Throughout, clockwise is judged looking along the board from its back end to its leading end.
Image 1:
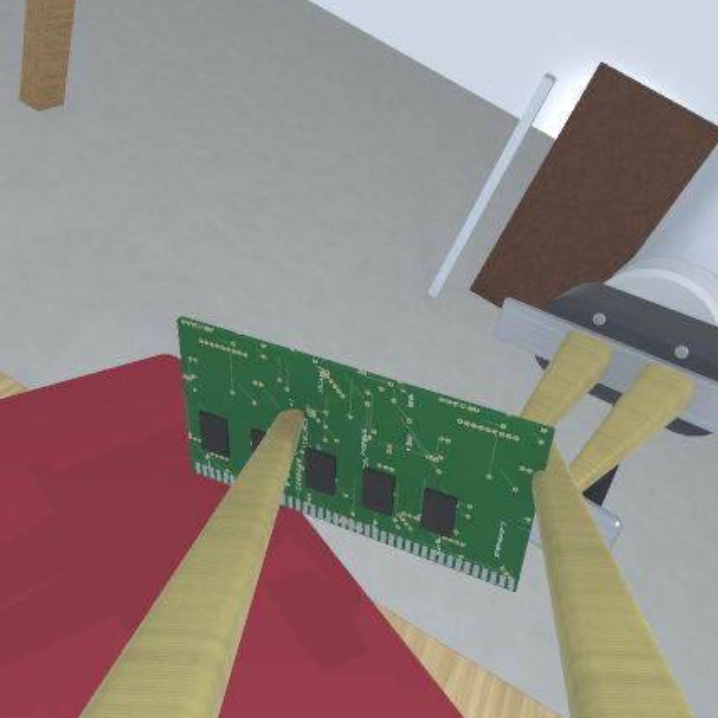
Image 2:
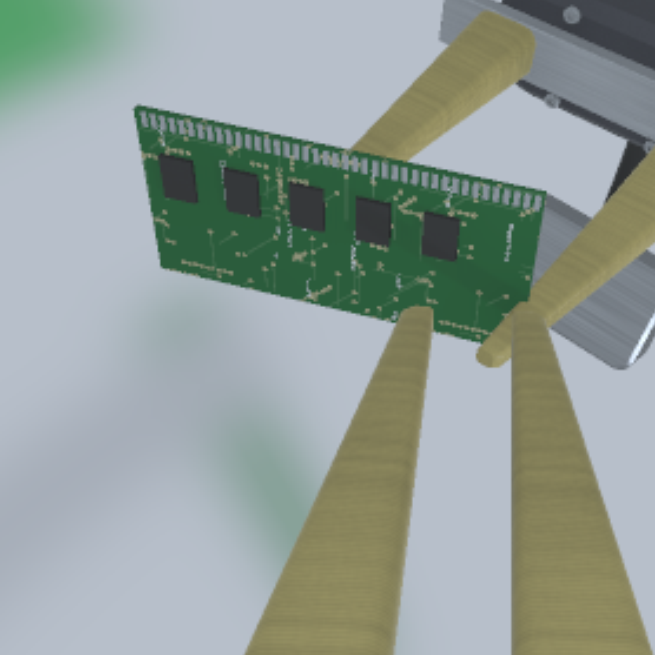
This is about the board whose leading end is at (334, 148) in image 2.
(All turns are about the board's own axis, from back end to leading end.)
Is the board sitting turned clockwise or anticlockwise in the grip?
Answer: clockwise
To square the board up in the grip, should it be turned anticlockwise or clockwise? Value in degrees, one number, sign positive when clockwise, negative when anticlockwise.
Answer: -19
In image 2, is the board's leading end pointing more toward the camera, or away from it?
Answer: toward
